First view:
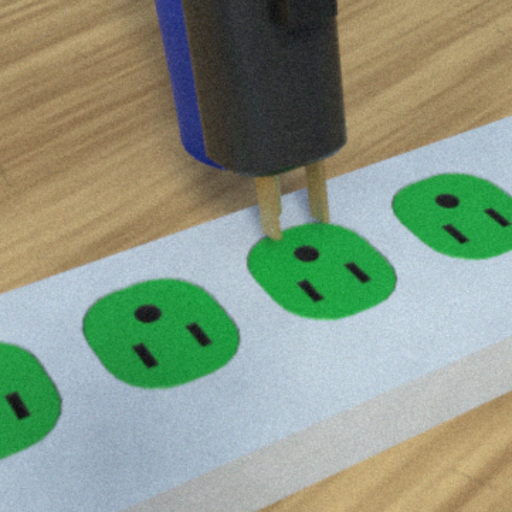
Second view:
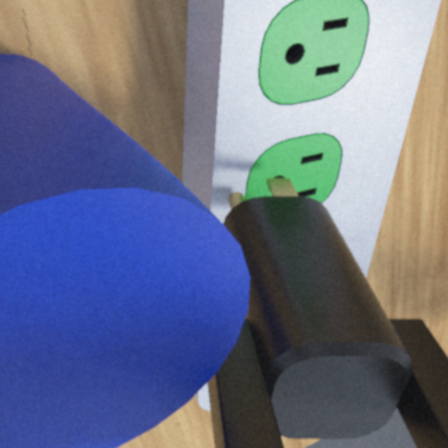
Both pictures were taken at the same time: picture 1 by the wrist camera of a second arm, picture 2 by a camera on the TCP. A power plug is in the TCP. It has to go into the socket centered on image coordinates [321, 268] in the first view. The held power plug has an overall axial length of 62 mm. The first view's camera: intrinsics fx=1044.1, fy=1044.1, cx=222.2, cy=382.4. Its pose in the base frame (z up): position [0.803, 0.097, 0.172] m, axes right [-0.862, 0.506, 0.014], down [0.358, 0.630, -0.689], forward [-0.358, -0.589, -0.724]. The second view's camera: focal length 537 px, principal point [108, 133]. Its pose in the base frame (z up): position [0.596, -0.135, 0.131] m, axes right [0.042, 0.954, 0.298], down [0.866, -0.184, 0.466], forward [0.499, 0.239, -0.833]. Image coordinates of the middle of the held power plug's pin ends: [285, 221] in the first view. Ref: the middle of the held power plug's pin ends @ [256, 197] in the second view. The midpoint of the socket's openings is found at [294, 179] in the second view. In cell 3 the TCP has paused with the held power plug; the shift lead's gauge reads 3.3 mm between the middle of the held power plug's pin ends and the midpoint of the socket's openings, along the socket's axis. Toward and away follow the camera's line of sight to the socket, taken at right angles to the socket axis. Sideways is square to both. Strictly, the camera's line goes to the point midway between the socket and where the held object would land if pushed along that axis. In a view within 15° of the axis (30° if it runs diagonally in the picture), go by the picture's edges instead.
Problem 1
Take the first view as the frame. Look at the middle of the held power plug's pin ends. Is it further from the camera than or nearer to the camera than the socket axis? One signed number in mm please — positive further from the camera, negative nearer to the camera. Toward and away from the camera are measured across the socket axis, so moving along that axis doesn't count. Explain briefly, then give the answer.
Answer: The first view: tip at [285, 221], socket at [321, 268]
The second view: tip at [256, 197], socket at [294, 179]
Let g be the gap along the axis, d the offset away from the first view's camera, and s the offset to the right in the first view
s ≈ -9.1 mm
In the first view it looks 9.8 mm out along the axis: 0.77 g + 0.64 d + 0.02 s = 9.8
In the second view it looks -3.8 mm out along the axis: 0.76 g - 0.64 d - 0.11 s = -3.8
Solving: g = 3.4 mm, d = 11.5 mm
=> 11.5

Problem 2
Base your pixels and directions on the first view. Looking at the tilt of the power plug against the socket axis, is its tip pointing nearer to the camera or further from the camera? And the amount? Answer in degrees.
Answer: Nearer, 14°

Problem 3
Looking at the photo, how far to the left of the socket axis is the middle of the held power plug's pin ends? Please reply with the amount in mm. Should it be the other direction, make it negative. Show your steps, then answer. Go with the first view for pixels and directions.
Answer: Tip at [285, 221], socket at [321, 268]
Gap along the axis ≈ 3.3 mm
Pushed straight in, it lands at [284, 233]
Its miss has a component of 39.7 px to the left
Scale that way ≈ 4.37 px/mm
Offset = 39.7 / 4.37 = 9.1 mm
=> 9.1

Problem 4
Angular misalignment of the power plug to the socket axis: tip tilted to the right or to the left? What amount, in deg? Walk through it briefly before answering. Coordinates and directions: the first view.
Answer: Tip at [285, 221]
30 mm back along its center line: [269, 93]
If it were straight, that would be at [293, 107]
The difference has a component of 26.1 px to the left
At about 4.69 px/mm, that's 26.1 / 4.69 = 5.6 mm
Its rear end leans asin(5.6 / 30) = 11° that way, so its tip points to the right
=> Right, 11°

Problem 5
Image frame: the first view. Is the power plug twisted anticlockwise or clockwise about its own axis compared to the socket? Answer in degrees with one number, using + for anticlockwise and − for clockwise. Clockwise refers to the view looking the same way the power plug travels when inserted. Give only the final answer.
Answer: -2
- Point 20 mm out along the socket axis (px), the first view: [329, 195]
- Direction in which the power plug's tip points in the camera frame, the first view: [0.15, 0.84, 0.52]
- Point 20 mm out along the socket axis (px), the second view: [337, 220]
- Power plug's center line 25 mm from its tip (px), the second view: [280, 259]
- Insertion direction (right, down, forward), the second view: [-0.30, -0.47, 0.83]
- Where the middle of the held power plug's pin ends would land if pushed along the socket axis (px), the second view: [250, 191]
